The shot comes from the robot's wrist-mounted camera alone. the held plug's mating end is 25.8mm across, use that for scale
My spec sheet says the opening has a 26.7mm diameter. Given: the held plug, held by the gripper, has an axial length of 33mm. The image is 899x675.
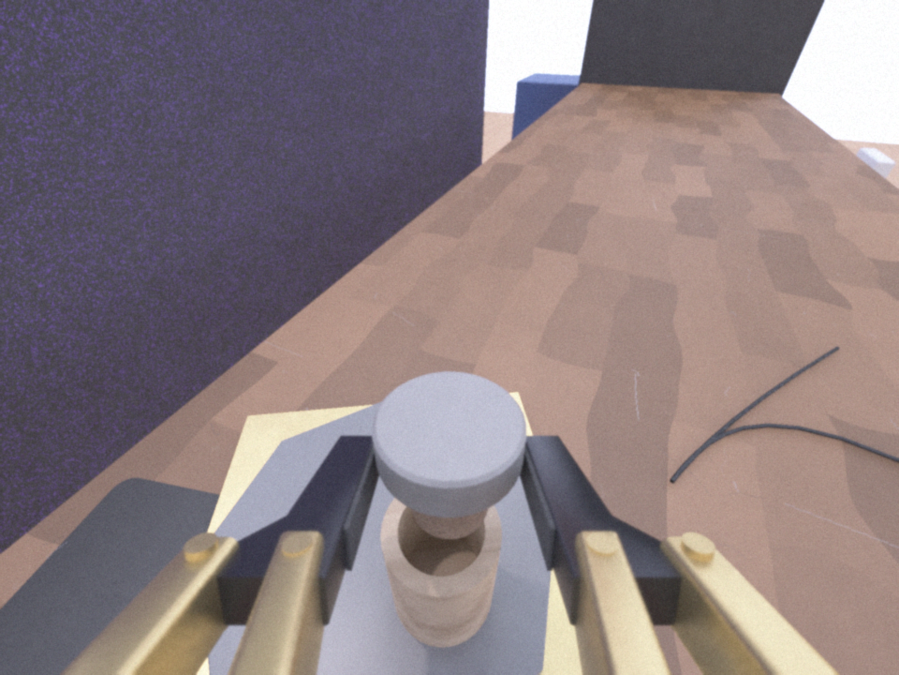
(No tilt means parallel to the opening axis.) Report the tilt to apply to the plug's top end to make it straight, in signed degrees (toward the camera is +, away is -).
+4°

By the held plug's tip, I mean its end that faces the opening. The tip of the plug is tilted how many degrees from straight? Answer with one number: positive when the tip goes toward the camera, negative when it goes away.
+4°

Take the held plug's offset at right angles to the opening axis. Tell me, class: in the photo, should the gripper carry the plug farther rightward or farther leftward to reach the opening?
It should carry it farther leftward.

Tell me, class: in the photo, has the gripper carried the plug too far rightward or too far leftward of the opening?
It has carried it too far rightward.
